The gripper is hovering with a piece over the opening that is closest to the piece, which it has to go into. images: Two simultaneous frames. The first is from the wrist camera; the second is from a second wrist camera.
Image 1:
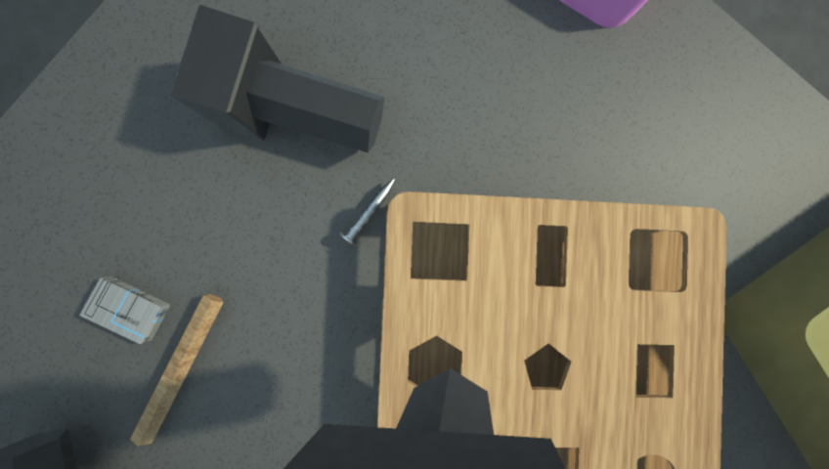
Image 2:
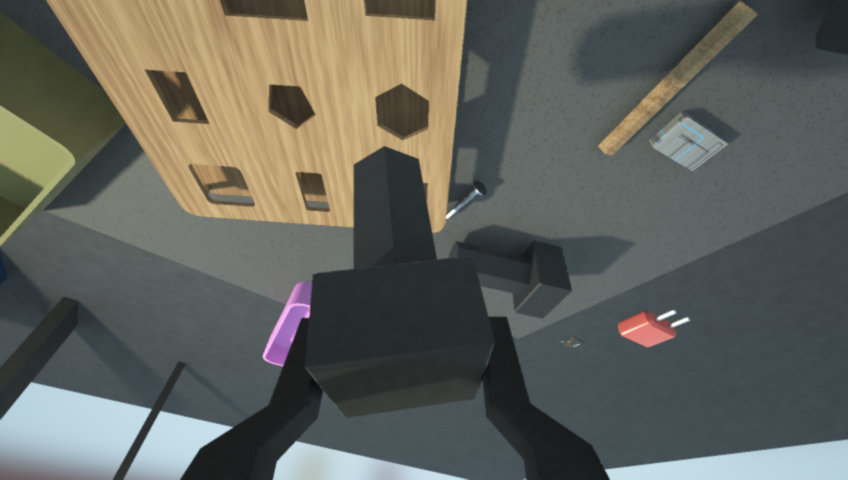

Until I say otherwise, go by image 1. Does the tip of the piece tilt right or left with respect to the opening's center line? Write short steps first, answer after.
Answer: Tip at (450, 411)
20 mm back along its center line: (446, 443)
If it were straight, that would be at (461, 448)
The difference has a component of 13.3 px left
At about 3.84 px/mm, that's 13.3 / 3.84 = 3.5 mm
Its back end leans asin(3.5 / 20) = 10° that way, so its tip points right
Answer: right
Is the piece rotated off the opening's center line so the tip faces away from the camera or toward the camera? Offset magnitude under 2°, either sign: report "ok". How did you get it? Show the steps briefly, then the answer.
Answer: Tip at (450, 411)
20 mm back along its center line: (446, 443)
If it were straight, that would be at (461, 448)
The difference has a component of 8.6 px toward the camera
At about 3.82 px/mm, that's 8.6 / 3.82 = 2.3 mm
Its back end leans asin(2.3 / 20) = 7° that way, so its tip points away from the camera
Answer: away
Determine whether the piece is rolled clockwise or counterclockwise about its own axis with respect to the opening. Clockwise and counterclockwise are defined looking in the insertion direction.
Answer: counterclockwise
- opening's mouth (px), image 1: (435, 366)
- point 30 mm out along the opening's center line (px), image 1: (443, 396)
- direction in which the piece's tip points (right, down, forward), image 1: [0.13, 0.07, 0.99]
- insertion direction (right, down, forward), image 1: [-0.07, 0.02, 1.00]
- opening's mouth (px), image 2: (402, 113)
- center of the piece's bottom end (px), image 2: (388, 176)
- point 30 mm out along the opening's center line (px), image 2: (393, 151)
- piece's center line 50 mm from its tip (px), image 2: (398, 290)
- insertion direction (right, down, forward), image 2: [0.06, -0.74, 0.67]
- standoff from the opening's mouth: 44.4 mm
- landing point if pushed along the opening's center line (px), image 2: (402, 116)
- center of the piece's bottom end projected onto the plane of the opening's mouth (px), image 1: (435, 363)
